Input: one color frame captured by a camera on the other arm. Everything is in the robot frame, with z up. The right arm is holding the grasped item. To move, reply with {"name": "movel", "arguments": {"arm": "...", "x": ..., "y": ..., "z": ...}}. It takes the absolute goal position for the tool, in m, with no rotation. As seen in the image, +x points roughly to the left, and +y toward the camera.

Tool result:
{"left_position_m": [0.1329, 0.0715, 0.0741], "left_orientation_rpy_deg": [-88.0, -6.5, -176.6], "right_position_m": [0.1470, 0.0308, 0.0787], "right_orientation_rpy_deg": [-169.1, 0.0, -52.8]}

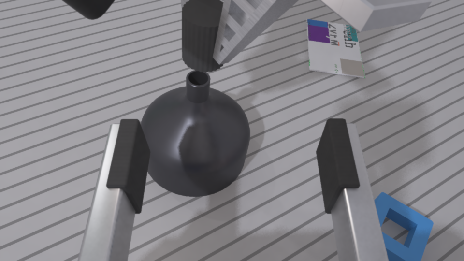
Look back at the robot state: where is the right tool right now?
[0.1470, 0.0308, 0.0787]

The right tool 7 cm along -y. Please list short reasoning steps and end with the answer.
Now at [0.1470, 0.0308, 0.0787]
Move by [0.0000, -0.0700, 0.0000]
x: 0.1470 + 0.0000 = 0.1470
y: 0.0308 - 0.0700 = -0.0392
z: 0.0787 + 0.0000 = 0.0787
Answer: {"name": "movel", "arguments": {"arm": "right", "x": 0.1470, "y": -0.0392, "z": 0.0787}}
